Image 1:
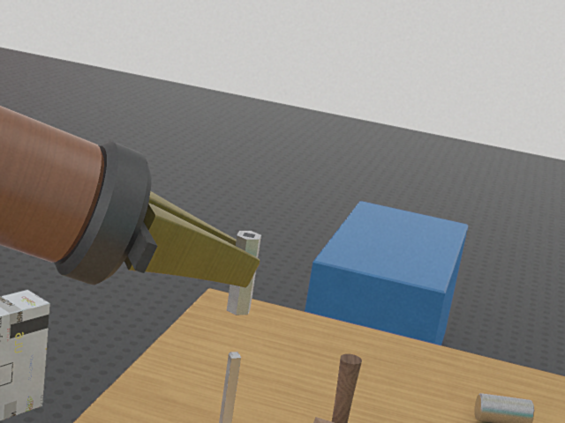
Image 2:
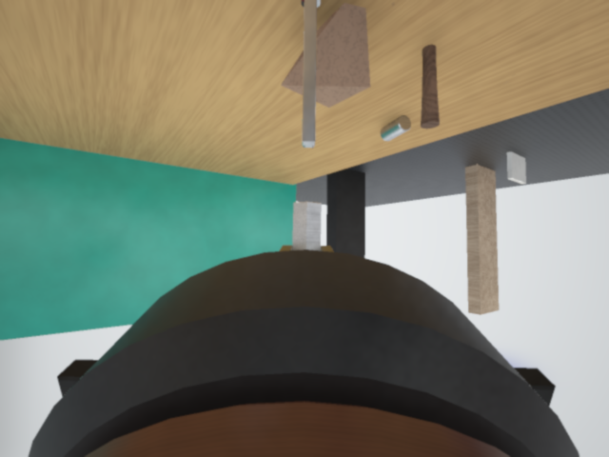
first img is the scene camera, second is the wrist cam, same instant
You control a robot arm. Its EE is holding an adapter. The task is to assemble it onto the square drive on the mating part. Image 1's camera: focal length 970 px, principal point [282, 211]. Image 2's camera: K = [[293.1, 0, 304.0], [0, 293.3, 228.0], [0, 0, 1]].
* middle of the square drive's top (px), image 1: [235, 353]
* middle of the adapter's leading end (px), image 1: [238, 310]
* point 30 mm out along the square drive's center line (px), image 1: [241, 308]
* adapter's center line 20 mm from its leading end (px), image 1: [242, 279]
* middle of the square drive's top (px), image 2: [308, 146]
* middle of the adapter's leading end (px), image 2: [307, 203]
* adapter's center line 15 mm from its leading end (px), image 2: [307, 235]
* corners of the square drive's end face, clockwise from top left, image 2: [303, 144], [313, 144], [313, 148], [303, 148]
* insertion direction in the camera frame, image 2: [0.02, -1.00, 0.06]
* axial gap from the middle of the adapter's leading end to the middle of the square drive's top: 28.5 mm
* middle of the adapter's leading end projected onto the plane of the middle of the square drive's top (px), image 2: [308, 145]
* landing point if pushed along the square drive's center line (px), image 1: [232, 353]

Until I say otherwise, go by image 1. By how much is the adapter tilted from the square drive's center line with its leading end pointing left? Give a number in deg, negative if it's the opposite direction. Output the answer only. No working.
0

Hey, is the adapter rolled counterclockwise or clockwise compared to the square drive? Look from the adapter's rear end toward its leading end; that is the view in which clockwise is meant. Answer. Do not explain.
clockwise

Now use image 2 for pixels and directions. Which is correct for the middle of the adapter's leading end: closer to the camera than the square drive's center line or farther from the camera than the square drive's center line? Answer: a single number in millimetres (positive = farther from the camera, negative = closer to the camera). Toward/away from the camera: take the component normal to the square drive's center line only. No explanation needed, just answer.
-1.8

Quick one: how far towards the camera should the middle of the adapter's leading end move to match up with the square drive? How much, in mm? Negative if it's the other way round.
-1.8
